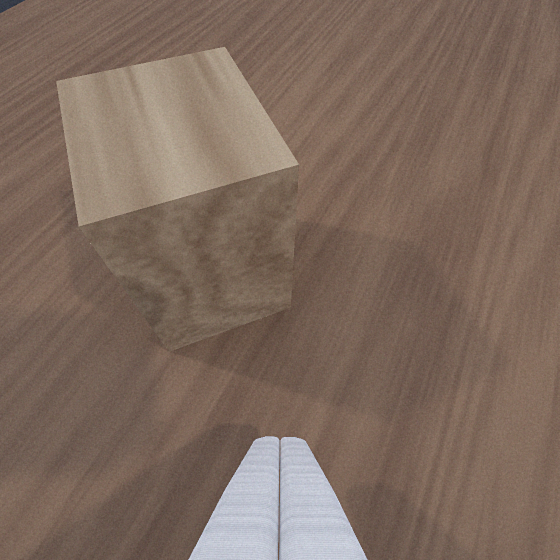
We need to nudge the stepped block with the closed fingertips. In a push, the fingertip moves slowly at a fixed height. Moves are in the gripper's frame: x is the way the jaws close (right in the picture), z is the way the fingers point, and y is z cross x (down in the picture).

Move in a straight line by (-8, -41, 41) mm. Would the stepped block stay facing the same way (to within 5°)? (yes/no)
no
